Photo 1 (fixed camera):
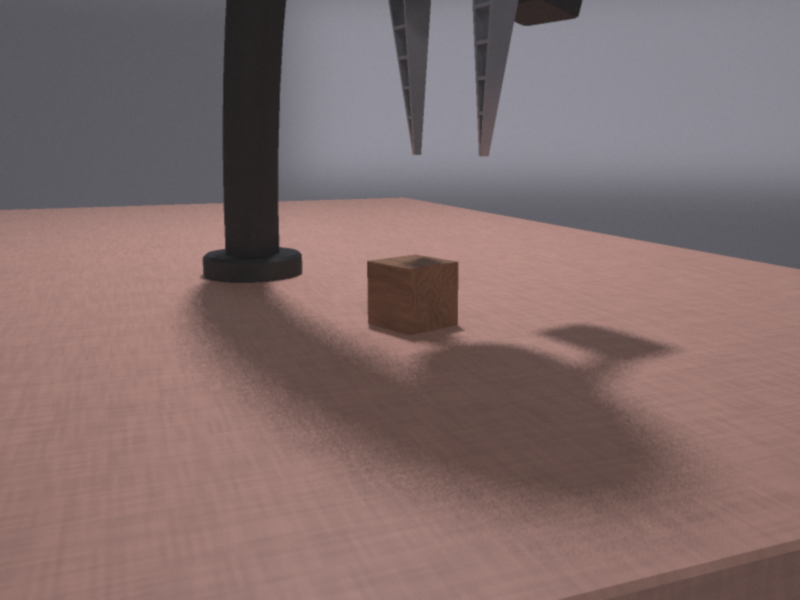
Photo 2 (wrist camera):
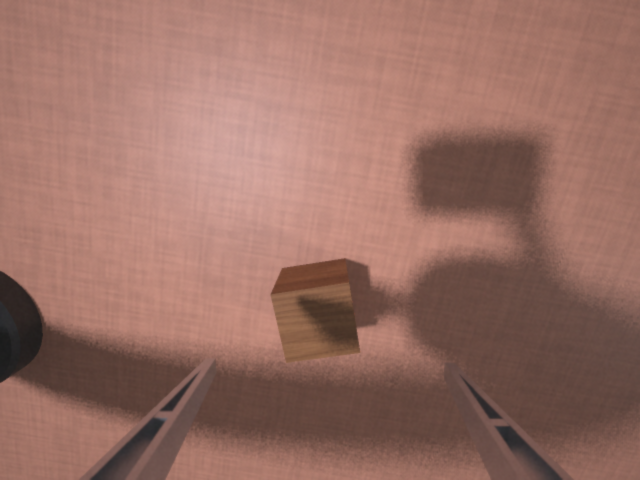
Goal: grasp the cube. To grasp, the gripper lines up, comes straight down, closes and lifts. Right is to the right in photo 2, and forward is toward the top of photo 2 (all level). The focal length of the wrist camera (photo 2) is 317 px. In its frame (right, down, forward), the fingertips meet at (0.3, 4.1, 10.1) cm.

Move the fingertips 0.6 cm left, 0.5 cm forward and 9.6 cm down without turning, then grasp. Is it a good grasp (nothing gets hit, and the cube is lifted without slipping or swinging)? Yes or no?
No

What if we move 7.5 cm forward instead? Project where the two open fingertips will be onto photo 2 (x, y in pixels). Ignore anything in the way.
(192, 119) and (472, 117)

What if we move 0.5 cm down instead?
(220, 356) and (439, 360)

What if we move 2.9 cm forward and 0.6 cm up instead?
(199, 289) and (462, 292)

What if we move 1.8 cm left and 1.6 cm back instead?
(166, 405) and (383, 410)

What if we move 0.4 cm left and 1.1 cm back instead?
(206, 393) and (427, 398)

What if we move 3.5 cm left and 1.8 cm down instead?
(141, 333) and (332, 336)

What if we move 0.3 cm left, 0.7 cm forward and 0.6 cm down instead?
(210, 337) and (429, 340)
